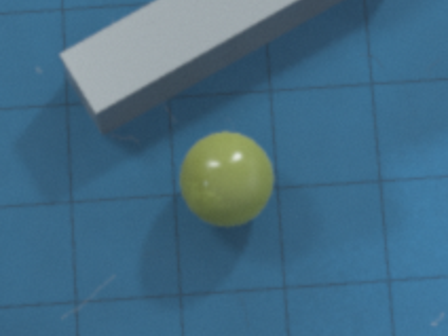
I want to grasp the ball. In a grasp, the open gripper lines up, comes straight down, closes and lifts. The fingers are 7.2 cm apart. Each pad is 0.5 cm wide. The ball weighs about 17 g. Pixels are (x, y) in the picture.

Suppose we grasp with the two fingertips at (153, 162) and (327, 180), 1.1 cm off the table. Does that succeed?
Yes
